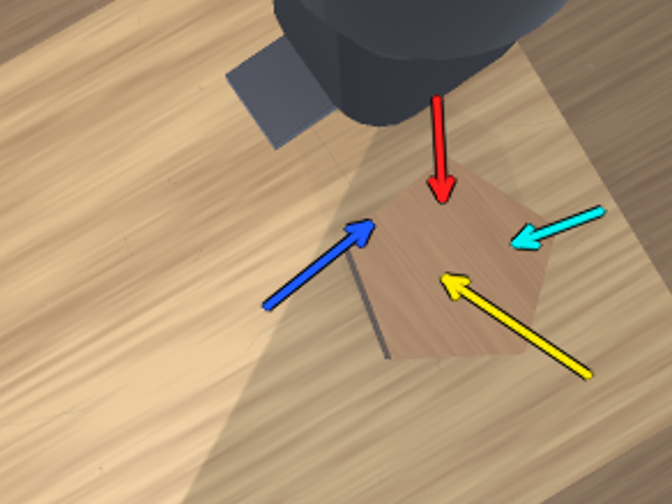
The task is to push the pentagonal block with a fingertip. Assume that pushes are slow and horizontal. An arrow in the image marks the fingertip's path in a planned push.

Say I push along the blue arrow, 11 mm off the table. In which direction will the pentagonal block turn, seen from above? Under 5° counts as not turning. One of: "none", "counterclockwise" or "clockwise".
clockwise
